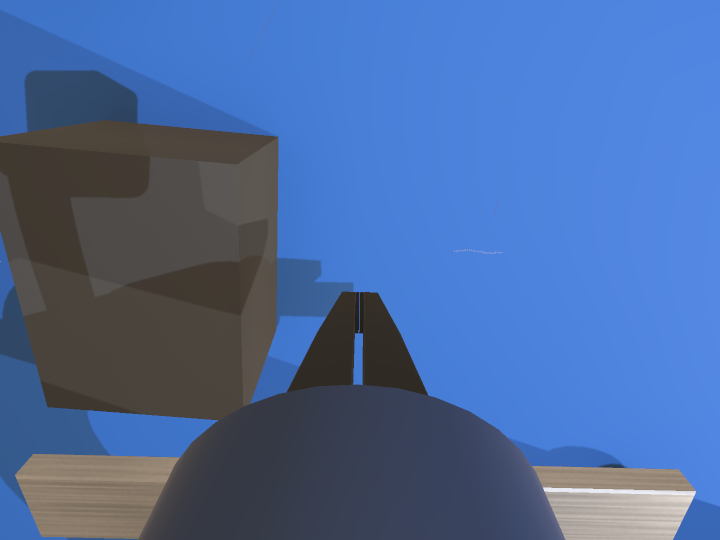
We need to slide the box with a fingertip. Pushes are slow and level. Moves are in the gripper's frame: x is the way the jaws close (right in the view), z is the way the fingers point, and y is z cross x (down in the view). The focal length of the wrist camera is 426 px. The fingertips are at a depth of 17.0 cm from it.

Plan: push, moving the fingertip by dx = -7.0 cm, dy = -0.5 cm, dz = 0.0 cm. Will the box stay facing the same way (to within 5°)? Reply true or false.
true
